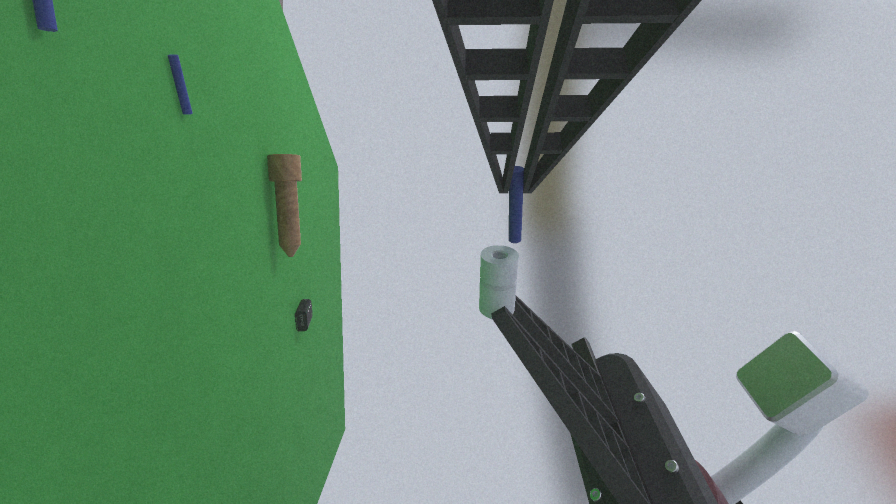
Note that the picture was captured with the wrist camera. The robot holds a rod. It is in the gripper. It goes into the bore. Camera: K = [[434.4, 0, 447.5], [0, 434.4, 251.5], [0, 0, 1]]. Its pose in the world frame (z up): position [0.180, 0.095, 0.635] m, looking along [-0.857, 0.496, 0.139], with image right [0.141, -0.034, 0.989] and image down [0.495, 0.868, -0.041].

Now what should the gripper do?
Swing the rod's back end 2.4 degrees to the right and 8.5 degrees further from the camera, pivoting on its leading end. Move the rod 4.7 mm to the left and 8.4 mm nearer to the camera. Then push it straight in.
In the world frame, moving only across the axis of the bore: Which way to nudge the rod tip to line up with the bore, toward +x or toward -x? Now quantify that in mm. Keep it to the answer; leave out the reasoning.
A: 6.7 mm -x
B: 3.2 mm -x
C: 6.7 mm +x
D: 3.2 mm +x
C
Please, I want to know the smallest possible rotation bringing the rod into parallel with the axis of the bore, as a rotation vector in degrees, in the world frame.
[-5, 0, -7]
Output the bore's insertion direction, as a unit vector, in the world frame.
[0.00, 1.00, 0.04]
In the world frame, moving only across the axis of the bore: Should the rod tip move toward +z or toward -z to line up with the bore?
-z
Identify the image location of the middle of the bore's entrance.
(499, 254)
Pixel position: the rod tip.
(514, 239)
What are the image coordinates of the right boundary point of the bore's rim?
(506, 255)
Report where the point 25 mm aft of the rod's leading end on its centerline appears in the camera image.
(516, 174)
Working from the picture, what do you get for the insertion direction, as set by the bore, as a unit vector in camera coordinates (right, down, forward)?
[0.01, 0.87, 0.50]
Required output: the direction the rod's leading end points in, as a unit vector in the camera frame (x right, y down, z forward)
[0.07, 0.78, 0.62]
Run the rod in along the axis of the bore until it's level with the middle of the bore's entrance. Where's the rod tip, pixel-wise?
(514, 243)
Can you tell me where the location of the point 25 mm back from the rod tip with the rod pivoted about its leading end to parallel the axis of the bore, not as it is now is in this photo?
(520, 169)
